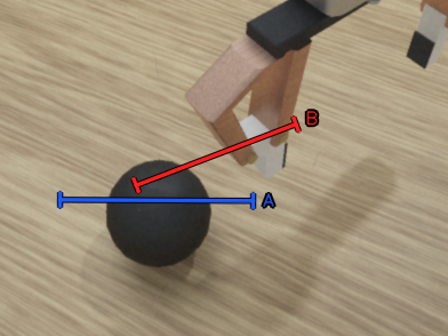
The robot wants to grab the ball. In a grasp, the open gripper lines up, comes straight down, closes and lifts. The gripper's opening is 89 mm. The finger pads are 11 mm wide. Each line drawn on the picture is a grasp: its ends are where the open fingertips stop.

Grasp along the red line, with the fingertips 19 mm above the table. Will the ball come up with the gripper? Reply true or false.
false
